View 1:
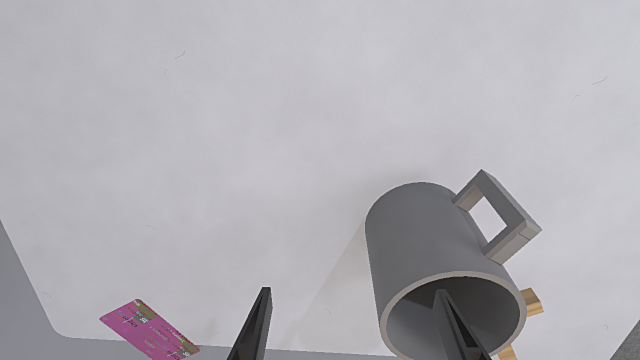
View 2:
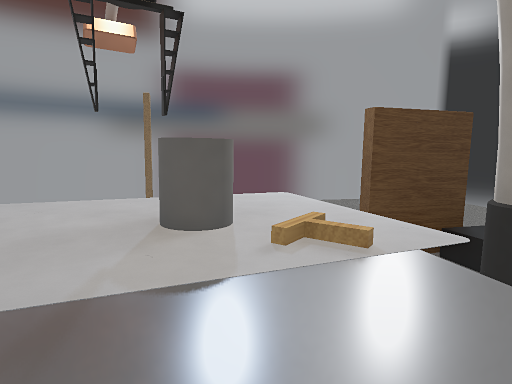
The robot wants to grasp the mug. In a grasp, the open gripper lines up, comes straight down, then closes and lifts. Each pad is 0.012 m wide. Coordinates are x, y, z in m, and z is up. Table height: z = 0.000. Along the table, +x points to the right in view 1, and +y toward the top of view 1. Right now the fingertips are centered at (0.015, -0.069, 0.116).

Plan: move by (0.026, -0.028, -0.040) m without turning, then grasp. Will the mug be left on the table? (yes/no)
no

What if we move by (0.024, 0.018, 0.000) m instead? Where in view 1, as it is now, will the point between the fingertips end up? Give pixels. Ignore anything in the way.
(417, 265)

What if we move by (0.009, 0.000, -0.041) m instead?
(365, 236)

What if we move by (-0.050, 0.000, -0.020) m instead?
(242, 262)
